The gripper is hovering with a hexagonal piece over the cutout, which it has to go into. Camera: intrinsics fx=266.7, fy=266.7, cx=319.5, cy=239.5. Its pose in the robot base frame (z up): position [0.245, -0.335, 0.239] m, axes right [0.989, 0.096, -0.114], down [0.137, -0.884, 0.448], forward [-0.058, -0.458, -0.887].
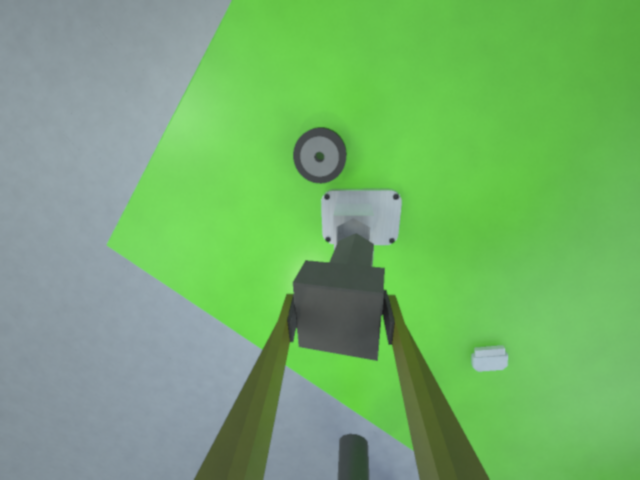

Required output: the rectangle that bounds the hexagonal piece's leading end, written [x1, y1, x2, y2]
[337, 233, 374, 268]

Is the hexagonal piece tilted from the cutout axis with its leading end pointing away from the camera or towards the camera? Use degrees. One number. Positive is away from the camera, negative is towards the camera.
1

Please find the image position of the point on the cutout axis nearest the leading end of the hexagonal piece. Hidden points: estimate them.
(352, 248)

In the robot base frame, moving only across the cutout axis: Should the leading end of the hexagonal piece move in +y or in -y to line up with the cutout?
+y

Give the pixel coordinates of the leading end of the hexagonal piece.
(355, 251)

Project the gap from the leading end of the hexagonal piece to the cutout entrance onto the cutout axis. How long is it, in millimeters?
21.5 mm

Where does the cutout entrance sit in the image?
(352, 236)

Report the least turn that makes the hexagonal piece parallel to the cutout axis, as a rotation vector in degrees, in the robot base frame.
[0, 7, 0]

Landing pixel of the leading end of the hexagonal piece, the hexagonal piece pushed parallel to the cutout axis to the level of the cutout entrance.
(355, 239)

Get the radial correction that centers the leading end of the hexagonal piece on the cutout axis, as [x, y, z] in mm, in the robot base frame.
[-2.5, 2.6, 0.0]

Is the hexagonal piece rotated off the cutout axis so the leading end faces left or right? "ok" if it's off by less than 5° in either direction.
Right

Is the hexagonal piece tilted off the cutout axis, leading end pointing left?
No

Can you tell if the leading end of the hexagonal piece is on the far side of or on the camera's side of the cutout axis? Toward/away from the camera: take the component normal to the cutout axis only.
Far side

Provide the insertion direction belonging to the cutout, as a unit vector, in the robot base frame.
[0.00, 0.00, -1.00]

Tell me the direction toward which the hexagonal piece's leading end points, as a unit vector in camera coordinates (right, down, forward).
[0.24, -0.43, 0.87]

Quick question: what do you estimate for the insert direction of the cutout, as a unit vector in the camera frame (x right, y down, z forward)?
[0.11, -0.45, 0.89]
